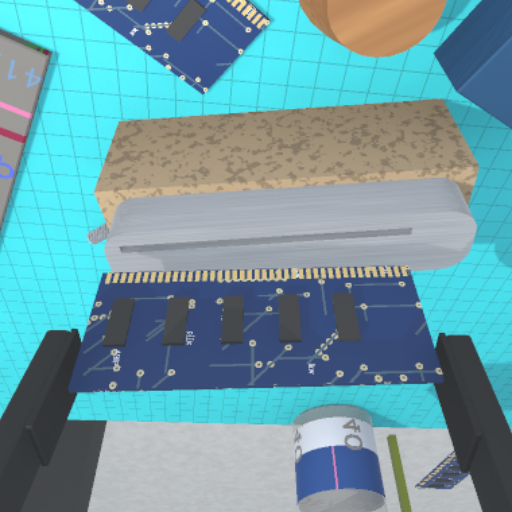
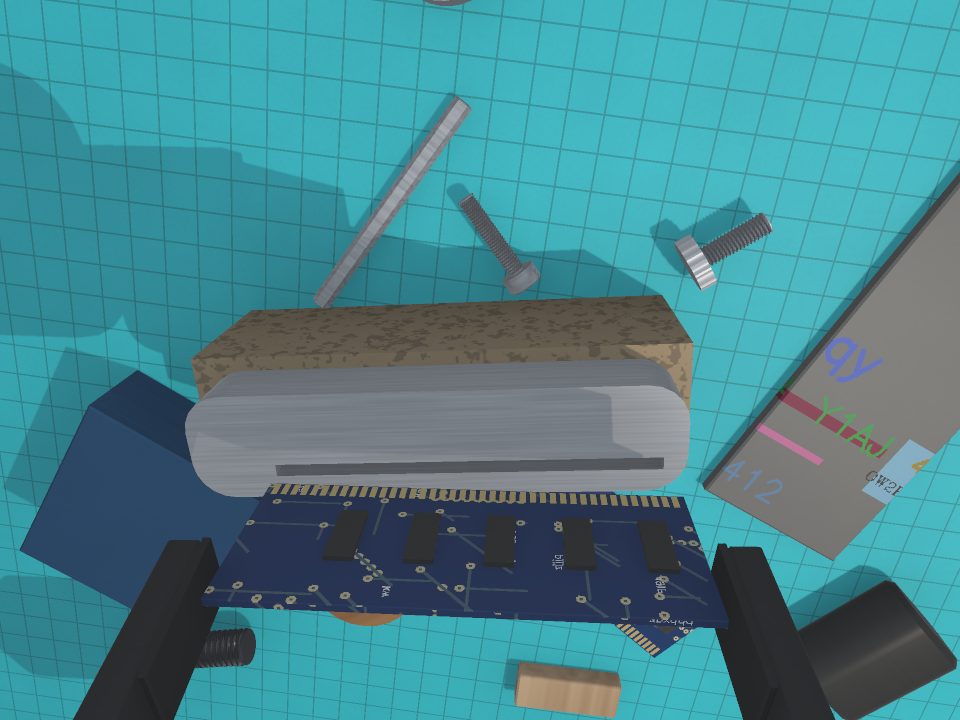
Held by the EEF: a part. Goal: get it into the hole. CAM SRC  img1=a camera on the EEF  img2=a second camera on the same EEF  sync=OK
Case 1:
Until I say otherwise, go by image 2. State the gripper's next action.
Twist the part 3.3° counterclockwise, as seen from its rear end. Move the part 2.5 mm left and 0.7 mm to the far side. Then push it straight in.
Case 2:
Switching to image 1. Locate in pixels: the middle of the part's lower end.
(256, 270)
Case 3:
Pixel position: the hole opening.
(265, 240)
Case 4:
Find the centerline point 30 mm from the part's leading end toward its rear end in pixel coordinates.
(257, 369)
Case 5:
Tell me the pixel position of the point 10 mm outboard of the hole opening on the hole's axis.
(265, 267)
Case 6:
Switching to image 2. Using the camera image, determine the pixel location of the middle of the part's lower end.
(473, 492)
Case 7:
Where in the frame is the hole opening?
(465, 467)
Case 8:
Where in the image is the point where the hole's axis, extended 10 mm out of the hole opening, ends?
(461, 491)
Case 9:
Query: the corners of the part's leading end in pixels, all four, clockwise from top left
(280, 482), (673, 495), (672, 502), (281, 489)
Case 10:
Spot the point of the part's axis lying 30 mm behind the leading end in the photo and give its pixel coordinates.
(461, 595)
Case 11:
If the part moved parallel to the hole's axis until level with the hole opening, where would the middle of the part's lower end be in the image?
(477, 465)
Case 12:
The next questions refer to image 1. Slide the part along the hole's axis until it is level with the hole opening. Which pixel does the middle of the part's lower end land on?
(256, 241)
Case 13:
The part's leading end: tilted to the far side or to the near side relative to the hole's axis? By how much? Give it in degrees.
Far side, 1.5°
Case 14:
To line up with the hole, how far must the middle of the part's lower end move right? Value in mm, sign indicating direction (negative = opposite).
2.6
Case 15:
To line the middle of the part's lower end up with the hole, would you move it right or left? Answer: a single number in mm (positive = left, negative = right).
-2.6
